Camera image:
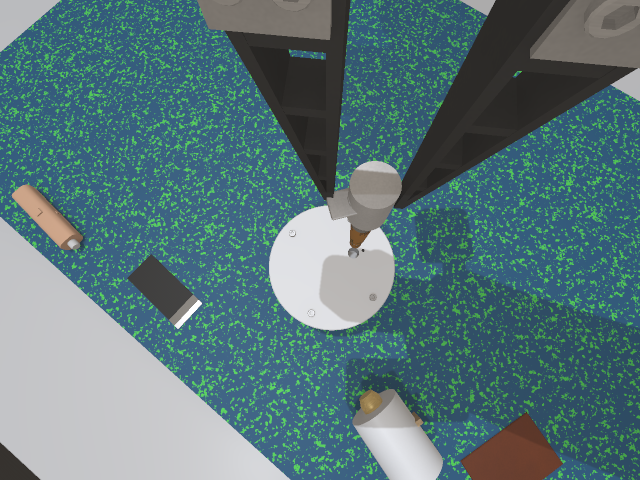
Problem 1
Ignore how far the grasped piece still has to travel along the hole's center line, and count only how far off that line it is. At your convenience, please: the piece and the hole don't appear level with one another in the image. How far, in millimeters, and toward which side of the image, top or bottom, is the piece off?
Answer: Toward the top, 2.5 mm
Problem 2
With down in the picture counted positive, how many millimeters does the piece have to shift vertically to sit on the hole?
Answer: 2.5 mm
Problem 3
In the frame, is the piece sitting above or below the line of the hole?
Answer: Above
